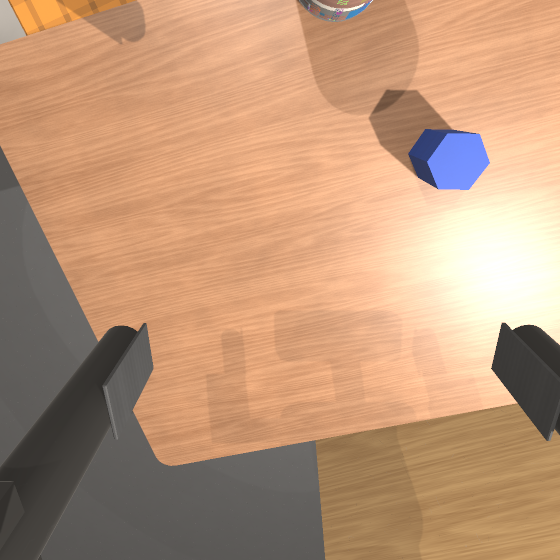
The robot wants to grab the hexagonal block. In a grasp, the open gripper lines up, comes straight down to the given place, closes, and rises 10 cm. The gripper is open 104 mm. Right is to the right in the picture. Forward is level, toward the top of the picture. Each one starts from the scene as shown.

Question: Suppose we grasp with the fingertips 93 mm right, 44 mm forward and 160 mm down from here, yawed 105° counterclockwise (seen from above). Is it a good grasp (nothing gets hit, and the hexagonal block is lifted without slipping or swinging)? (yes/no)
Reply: yes

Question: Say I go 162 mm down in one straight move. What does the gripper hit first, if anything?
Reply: Nothing

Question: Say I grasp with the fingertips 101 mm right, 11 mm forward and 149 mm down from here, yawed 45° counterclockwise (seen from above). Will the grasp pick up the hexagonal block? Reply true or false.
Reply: false

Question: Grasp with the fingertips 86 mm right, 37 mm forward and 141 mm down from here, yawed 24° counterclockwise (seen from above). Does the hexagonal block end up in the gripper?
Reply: Yes

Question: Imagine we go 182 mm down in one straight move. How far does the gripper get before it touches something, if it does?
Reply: About 176 mm

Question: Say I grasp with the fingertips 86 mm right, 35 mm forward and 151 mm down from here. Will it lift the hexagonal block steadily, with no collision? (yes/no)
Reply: yes

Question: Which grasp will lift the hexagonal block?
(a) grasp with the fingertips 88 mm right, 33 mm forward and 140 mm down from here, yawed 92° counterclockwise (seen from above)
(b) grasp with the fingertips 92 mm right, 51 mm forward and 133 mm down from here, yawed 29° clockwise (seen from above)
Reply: (a)

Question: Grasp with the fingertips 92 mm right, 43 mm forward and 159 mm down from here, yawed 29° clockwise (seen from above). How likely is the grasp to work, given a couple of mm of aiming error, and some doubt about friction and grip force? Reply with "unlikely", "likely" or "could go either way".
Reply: likely
